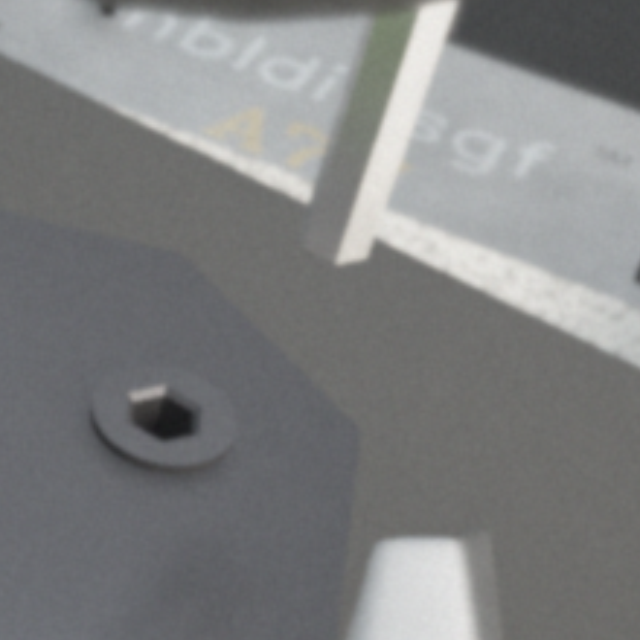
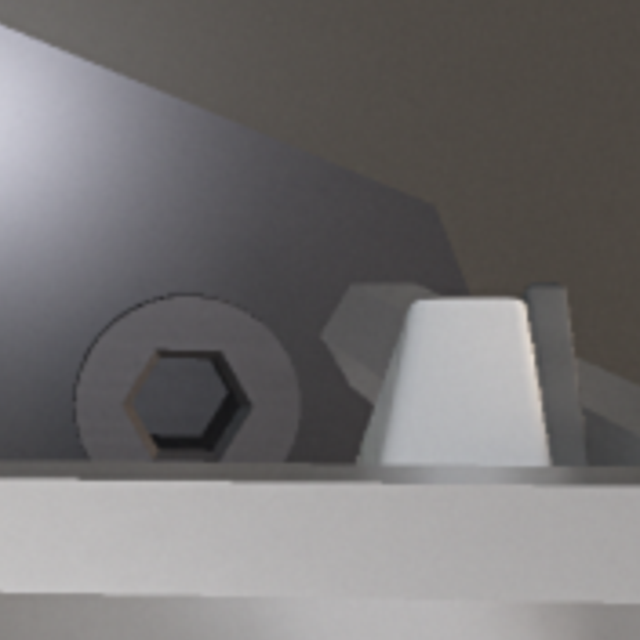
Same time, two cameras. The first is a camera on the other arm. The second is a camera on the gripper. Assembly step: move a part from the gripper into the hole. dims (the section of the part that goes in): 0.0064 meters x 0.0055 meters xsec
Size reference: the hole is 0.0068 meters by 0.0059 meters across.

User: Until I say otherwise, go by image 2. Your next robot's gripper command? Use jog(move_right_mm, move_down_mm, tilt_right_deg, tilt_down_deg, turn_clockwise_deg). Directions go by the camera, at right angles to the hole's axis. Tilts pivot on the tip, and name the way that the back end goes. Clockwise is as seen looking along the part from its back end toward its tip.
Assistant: jog(-8.0, 6.6, 1, -1, 1)
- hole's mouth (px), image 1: [164, 413]
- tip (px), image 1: [332, 245]
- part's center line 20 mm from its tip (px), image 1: [400, 39]
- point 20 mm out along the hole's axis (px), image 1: [213, 244]
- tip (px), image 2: [380, 333]
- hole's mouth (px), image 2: [187, 405]
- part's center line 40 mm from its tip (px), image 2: [566, 449]
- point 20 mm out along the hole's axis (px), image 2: [224, 452]
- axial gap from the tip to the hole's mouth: 20.5 mm
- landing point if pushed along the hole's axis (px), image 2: [319, 302]
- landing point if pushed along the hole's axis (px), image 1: [271, 418]

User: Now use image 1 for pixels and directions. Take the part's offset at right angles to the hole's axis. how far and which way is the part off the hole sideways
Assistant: 9.7 mm right
